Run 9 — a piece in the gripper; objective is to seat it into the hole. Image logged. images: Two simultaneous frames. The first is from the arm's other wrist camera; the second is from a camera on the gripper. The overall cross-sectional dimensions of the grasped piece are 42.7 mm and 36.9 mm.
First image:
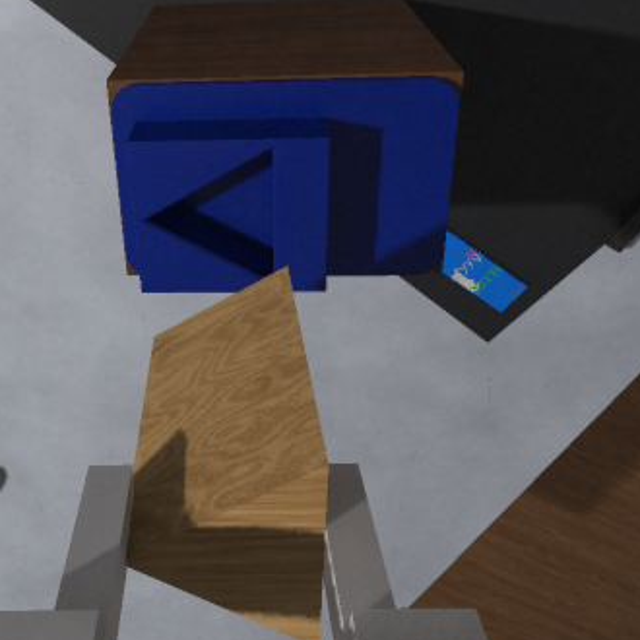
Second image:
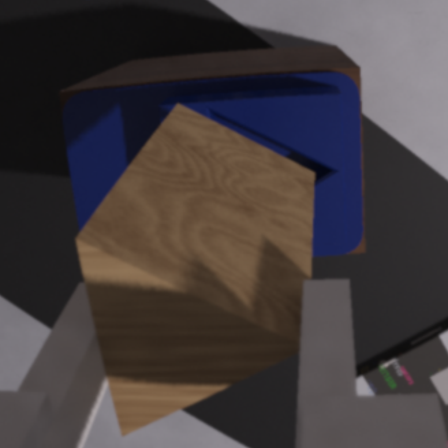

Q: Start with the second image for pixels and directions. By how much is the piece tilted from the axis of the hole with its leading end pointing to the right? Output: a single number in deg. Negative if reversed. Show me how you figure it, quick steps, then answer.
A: Leading end at (227, 174)
50 mm back along its center line: (197, 257)
If it were straight, that would be at (207, 235)
The difference has a component of 12.3 px to the left
At about 4.63 px/mm, that's 12.3 / 4.63 = 2.7 mm
Its back end leans asin(2.7 / 50) = 3° that way, so its leading end points to the right
Answer: +3
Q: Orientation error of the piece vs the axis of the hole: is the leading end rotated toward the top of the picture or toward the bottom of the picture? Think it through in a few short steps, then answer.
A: Leading end at (227, 174)
50 mm back along its center line: (197, 257)
If it were straight, that would be at (207, 235)
The difference has a component of 22.4 px toward the bottom of the picture
At about 4.41 px/mm, that's 22.4 / 4.41 = 5.1 mm
Its back end leans asin(5.1 / 50) = 6° that way, so its leading end points toward the top of the picture
Answer: Up
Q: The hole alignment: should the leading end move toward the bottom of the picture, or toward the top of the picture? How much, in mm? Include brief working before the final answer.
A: Leading end at (227, 174), hole at (254, 175)
Gap along the axis ≈ 46.6 mm
Pushed straight in, it lands at (238, 140)
Its miss has a component of 35.9 px toward the top of the picture
Scale that way ≈ 2.77 px/mm
Offset = 35.9 / 2.77 = 13.0 mm
Answer: 13.0 mm down
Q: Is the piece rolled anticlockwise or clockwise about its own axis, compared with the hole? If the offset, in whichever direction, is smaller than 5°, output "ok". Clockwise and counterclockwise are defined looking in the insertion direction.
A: ok
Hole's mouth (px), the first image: (230, 220)
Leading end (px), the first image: (241, 335)
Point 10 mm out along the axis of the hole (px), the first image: (229, 234)
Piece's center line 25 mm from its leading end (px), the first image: (244, 384)
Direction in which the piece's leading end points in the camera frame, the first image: [0.01, -0.36, 0.93]
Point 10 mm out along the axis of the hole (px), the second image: (253, 183)
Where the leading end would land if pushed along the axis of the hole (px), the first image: (245, 255)
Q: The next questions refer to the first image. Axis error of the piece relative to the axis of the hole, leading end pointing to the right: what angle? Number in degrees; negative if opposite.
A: -3
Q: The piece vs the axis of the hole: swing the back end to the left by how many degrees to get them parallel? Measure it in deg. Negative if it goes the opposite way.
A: +3
